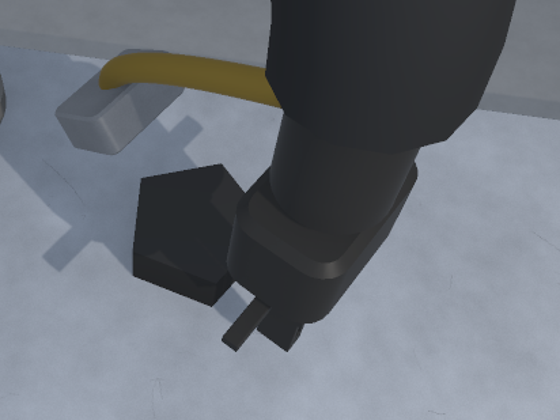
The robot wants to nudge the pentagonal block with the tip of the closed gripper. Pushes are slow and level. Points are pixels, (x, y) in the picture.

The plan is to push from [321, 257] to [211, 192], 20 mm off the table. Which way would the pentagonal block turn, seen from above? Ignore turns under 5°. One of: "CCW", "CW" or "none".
CCW
